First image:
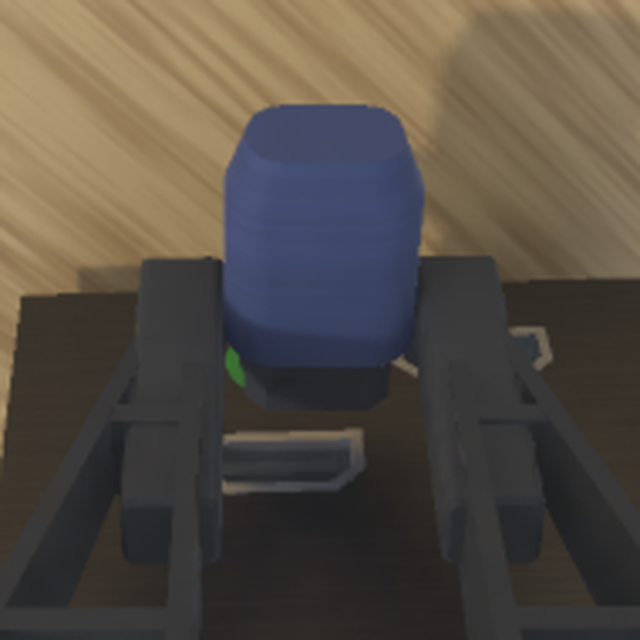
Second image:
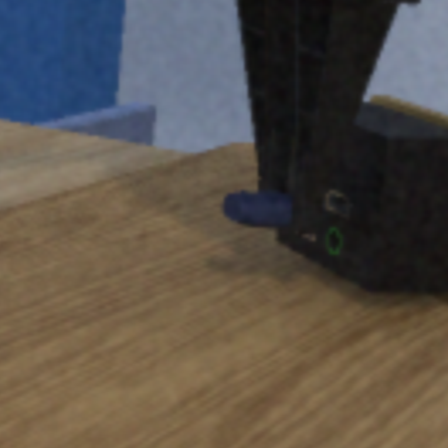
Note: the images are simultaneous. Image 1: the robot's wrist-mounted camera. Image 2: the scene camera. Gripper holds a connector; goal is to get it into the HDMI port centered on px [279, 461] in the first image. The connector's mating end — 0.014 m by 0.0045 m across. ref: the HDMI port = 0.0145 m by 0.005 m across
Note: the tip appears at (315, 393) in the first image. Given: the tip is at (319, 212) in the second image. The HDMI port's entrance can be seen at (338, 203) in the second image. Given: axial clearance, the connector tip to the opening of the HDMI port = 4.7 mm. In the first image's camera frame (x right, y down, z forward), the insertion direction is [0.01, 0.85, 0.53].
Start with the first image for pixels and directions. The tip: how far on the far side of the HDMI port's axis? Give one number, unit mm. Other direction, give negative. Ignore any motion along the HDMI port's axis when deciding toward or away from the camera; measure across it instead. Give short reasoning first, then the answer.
The first image: tip at (315, 393), HDMI port at (279, 461)
The second image: tip at (319, 212), HDMI port at (338, 203)
Let g be the gap along the axis, d the offset away from the first image's camera, and s the offset to the right in the first image
s ≈ 3.4 mm
In the first image it looks 6.3 mm out along the axis: 0.65 g + 0.76 d - 0.01 s = 6.3
In the second image it looks 3.1 mm across the axis (down is positive): 0.95 d - 0.3 s = 3.1
Solving: g = 4.7 mm, d = 4.3 mm
Final answer: +4.3
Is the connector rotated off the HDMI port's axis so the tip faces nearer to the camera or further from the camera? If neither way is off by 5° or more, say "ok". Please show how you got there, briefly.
If it were straight, the connector would be seen about 43° from end-on
It's seen about 41° from end-on
Its tail end leans 43 - 41 = 2° nearer to the camera, so its tip points further from the camera
Final answer: ok
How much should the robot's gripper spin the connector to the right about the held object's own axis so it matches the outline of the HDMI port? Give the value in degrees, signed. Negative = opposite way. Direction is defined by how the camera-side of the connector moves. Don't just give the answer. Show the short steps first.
Across its tip, its midline runs from (244, 393) to (387, 394)
Matched to the HDMI port, that would run from (244, 395) to (387, 392)
So it's rolled about 2° to the left
Final answer: +2
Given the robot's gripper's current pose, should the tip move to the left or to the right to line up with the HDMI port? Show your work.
Tip at (315, 393), HDMI port at (279, 461)
Gap along the axis ≈ 4.7 mm
Pushed straight in, it lands at (315, 427)
Its miss has a component of 35.2 px to the right
Scale that way ≈ 10.23 px/mm
Offset = 35.2 / 10.23 = 3.4 mm
Final answer: Left
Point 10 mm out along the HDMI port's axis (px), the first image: (279, 388)
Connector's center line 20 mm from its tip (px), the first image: (321, 243)
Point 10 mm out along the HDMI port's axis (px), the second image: (311, 203)
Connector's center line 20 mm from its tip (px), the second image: (266, 209)
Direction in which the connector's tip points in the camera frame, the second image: [0.96, 0.07, 0.27]
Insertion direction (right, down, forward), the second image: [0.96, 0.03, 0.27]
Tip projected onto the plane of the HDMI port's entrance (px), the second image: (331, 212)
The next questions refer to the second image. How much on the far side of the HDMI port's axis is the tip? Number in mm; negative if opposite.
+4.6
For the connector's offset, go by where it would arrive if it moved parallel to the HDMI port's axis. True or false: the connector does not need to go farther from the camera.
True
